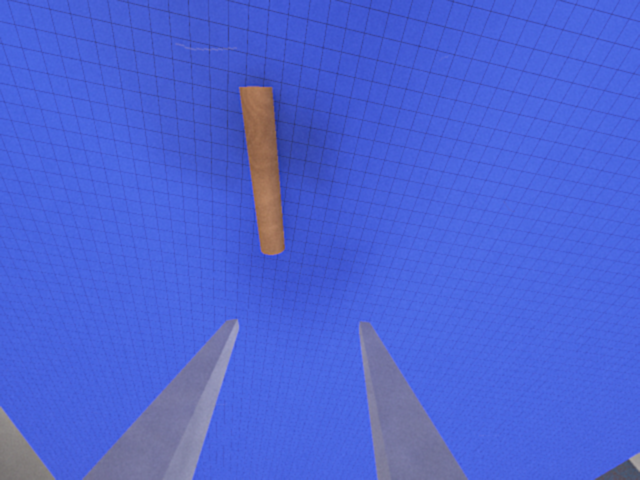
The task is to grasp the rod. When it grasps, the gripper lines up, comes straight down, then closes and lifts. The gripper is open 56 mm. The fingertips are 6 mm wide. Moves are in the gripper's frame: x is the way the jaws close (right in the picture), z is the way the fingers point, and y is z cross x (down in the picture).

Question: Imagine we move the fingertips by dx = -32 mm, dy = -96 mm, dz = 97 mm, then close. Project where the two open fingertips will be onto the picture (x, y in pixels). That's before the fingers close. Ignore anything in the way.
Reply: (210, 88) and (301, 90)

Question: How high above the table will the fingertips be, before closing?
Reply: 9 mm

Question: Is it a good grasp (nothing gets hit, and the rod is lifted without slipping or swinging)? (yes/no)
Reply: yes
